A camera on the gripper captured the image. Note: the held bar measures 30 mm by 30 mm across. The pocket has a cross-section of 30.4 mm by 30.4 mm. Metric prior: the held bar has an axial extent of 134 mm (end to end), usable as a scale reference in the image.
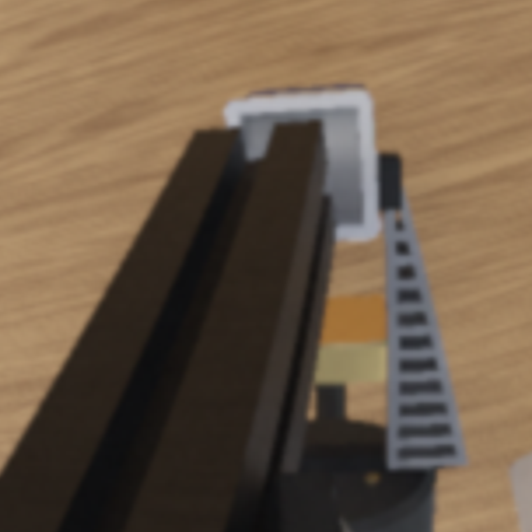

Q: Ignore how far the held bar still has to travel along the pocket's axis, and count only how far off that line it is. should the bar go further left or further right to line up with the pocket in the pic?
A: further right
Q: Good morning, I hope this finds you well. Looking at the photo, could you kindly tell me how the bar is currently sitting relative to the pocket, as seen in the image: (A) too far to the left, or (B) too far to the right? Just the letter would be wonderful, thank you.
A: A
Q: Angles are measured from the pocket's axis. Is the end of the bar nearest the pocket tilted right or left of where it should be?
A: right
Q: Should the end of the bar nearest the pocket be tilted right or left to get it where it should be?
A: left
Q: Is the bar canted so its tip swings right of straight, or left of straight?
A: Right
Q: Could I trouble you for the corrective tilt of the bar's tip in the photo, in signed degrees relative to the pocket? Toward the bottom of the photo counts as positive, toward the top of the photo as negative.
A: +17.4°
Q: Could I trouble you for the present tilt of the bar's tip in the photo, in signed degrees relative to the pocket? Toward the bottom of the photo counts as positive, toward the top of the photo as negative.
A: -17.4°
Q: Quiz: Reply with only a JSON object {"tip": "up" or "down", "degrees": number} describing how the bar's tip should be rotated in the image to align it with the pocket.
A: {"tip": "down", "degrees": 17.4}
